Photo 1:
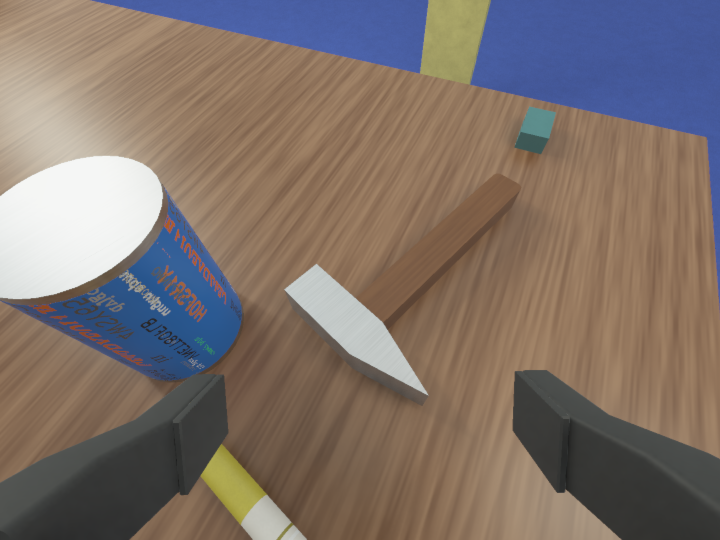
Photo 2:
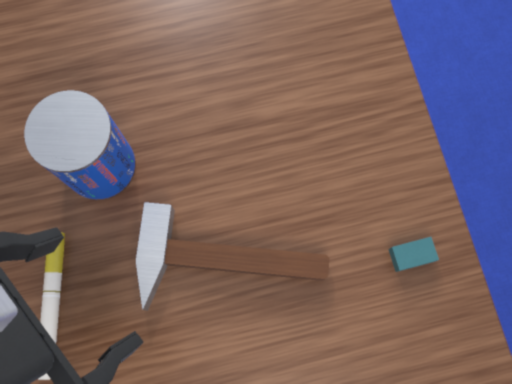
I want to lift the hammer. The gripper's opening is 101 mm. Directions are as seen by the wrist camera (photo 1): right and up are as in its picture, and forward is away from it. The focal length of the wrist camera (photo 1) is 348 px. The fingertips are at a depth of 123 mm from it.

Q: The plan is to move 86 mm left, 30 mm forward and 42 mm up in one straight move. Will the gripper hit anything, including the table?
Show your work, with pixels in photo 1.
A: Path of the gripper's tip: [368, 402] to [170, 279]
Height above the table: 85 mm to 85 mm
After 50 mm, a finger hits the can at [101, 310].
Answer: Yes.

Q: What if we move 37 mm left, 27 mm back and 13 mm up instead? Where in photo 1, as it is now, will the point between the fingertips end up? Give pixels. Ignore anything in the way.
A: [235, 394]

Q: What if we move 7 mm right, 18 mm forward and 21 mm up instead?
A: [385, 332]
